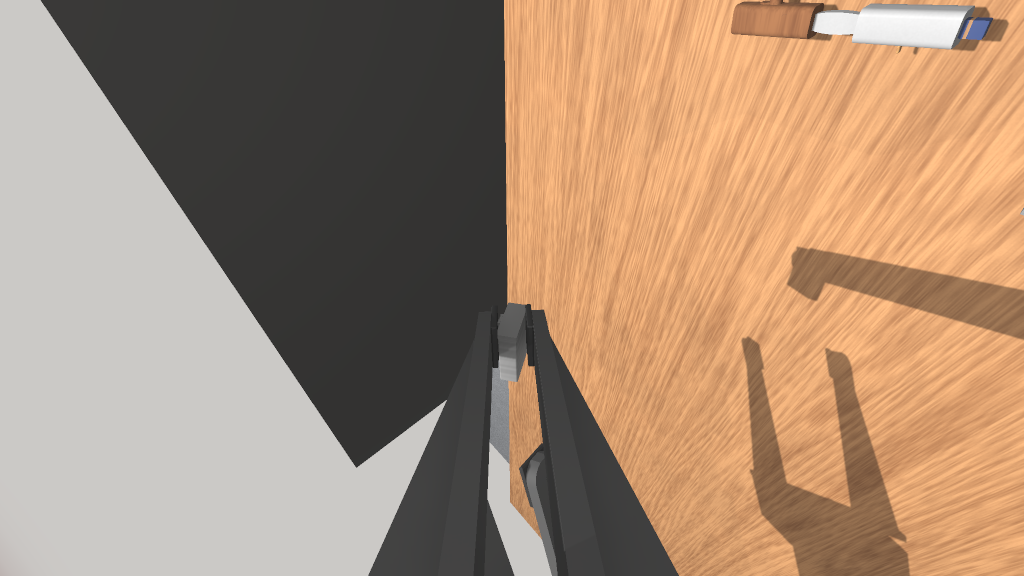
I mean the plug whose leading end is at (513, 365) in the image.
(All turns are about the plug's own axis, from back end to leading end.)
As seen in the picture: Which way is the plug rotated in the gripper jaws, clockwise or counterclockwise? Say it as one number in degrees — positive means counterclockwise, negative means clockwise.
-15.8
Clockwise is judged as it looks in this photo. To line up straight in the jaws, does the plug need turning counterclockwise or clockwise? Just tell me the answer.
Counterclockwise
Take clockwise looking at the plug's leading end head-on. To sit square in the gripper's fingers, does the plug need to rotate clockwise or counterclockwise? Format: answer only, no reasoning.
Clockwise
